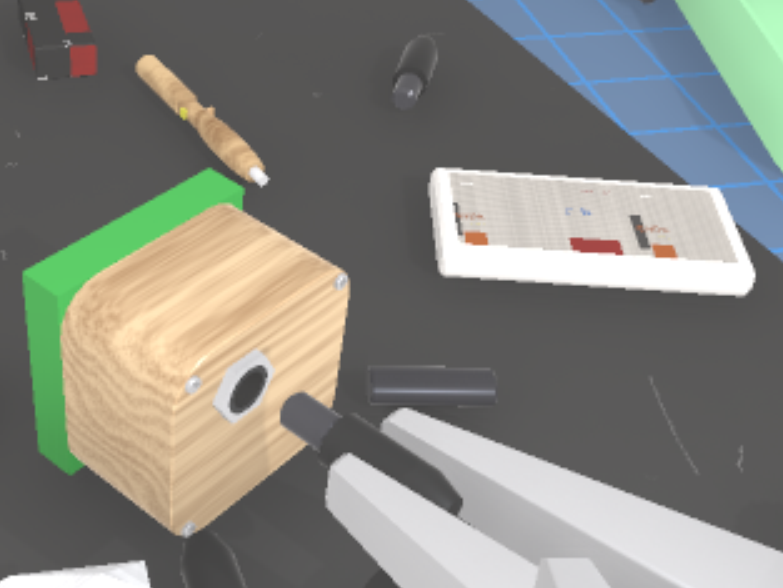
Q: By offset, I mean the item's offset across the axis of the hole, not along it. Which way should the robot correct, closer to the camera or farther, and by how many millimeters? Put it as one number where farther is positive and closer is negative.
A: +2.3 mm
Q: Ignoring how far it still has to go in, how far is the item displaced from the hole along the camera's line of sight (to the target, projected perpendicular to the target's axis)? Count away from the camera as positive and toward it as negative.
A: -2.3 mm
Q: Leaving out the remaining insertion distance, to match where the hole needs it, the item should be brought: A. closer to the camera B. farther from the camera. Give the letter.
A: B
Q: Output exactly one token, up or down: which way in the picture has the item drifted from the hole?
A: up
